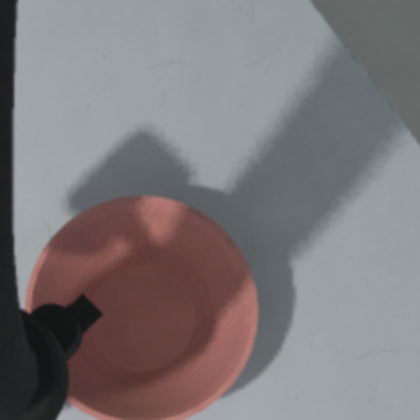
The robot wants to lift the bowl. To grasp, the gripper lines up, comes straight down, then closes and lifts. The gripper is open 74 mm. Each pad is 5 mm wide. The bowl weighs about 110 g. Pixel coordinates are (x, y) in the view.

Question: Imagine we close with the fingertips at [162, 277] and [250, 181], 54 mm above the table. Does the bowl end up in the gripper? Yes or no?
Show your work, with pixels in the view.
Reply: Way in: clear.
Between the pads: nothing. They close 4 mm short of it.
Answer: No
